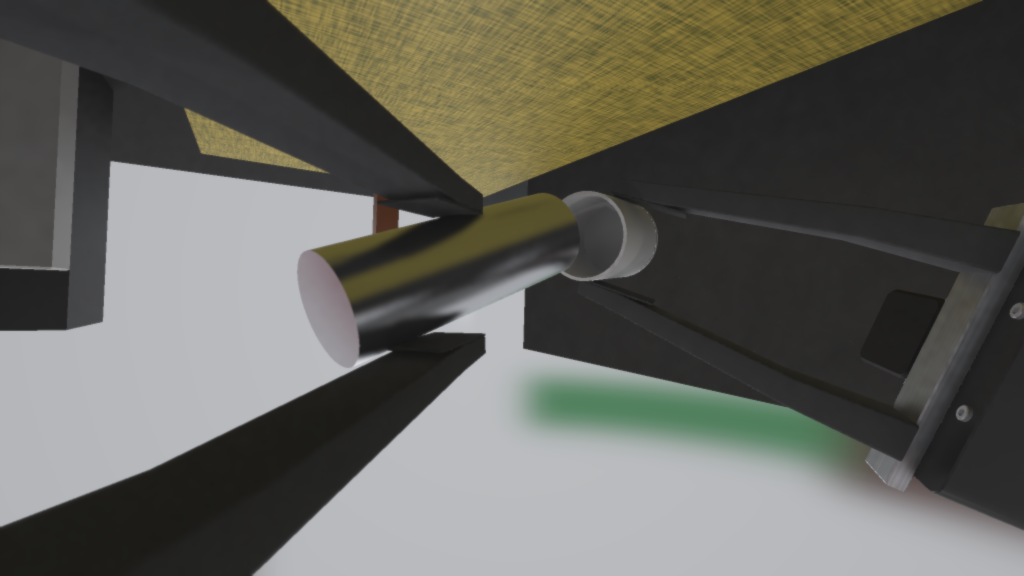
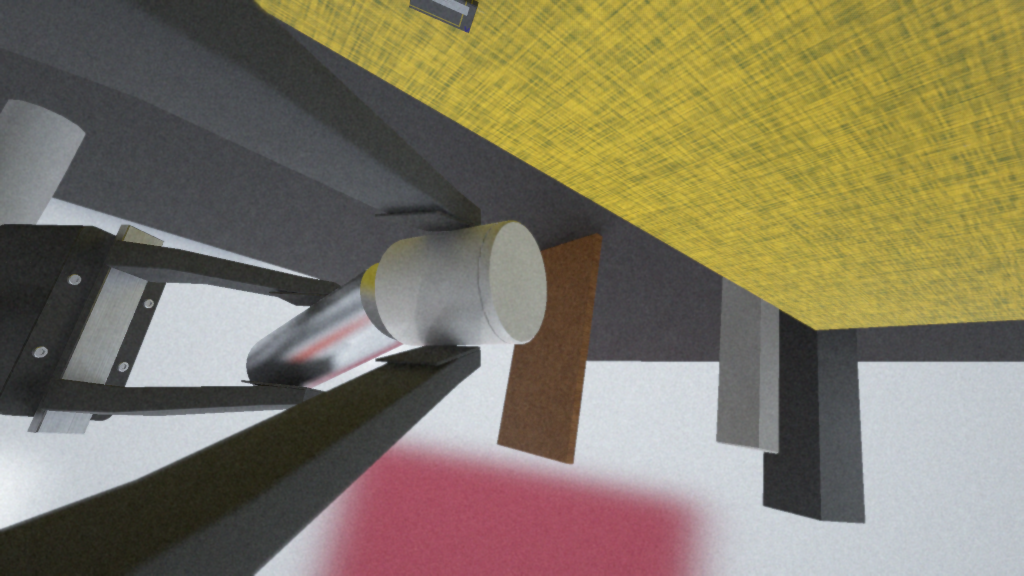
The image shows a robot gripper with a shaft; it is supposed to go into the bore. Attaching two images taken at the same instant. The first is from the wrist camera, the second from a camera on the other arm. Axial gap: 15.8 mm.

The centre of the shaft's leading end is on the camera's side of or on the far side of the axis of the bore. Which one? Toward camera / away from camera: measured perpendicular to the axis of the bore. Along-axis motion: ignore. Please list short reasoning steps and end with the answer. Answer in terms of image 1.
Image 1: leading end at (546, 234), bore at (583, 236)
Image 2: leading end at (397, 300), bore at (415, 292)
Let g be the gap along the axis, d the offset away from image 1's camera, and s the offset downward in image 1
s ≈ 0.4 mm
In image 1 it looks 14.1 mm out along the axis: 0.43 g + 0.9 d = 14.1
In image 2 it looks 6.8 mm out along the axis: 0.75 g - 0.64 d + 0.18 s = 6.8
Solving: g = 15.9 mm, d = 8.1 mm
So: far side
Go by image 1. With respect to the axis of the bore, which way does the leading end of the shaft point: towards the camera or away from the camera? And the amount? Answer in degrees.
towards, 9°
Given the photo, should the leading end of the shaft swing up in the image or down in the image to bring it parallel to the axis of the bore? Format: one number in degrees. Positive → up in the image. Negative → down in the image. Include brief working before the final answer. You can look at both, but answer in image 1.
Leading end at (546, 234)
50 mm back along its center line: (443, 269)
If it were straight, that would be at (459, 227)
The difference has a component of 44.8 px down in the image
At about 3.33 px/mm, that's 44.8 / 3.33 = 13.5 mm
Its back end leans asin(13.5 / 50) = 16° that way, so its leading end points up in the image
So: -16
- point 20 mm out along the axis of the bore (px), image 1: (559, 234)
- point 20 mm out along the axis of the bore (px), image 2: (372, 296)
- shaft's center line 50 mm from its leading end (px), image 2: (324, 341)
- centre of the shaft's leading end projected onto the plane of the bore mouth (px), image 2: (430, 297)
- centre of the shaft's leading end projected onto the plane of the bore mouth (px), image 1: (565, 235)
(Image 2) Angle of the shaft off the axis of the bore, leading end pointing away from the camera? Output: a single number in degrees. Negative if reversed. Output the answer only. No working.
-5
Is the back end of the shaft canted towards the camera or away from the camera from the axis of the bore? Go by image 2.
away
